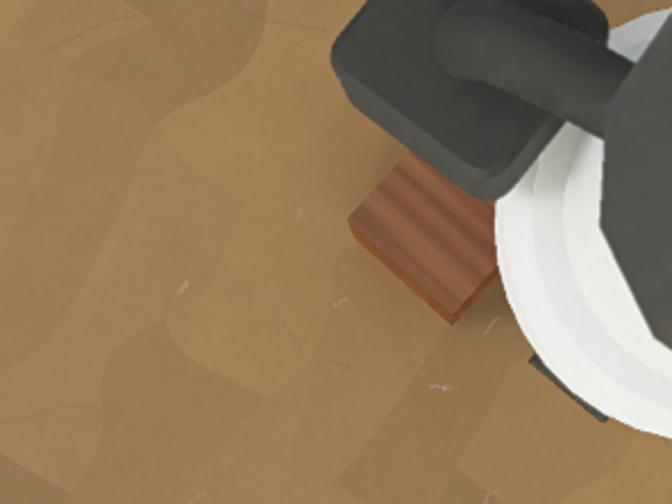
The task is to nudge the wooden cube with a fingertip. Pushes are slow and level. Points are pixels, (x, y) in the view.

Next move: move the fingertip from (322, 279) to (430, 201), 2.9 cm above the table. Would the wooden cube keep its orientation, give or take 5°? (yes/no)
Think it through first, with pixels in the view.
In the view, it goes mostly right.
The center of mass is at (447, 224).
The push's line passes above the center of mass.
Pushing right, above the center of mass, turns it clockwise.
Answer: no
